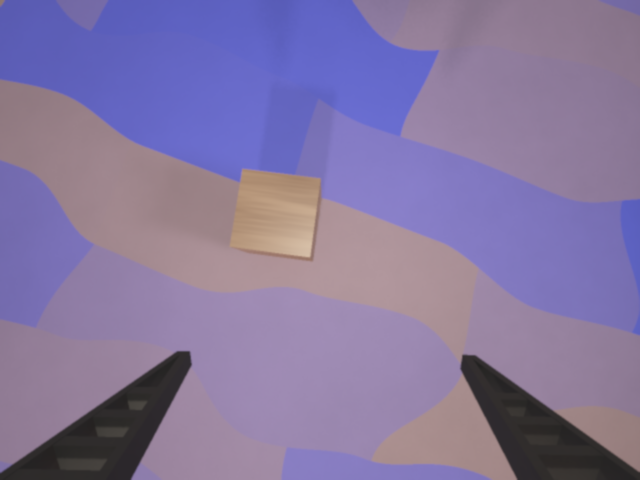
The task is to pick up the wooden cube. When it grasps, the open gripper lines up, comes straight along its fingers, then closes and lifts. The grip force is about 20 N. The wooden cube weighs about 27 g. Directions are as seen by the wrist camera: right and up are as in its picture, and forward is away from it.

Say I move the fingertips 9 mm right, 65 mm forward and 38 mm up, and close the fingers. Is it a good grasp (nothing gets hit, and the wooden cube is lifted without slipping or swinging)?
No.
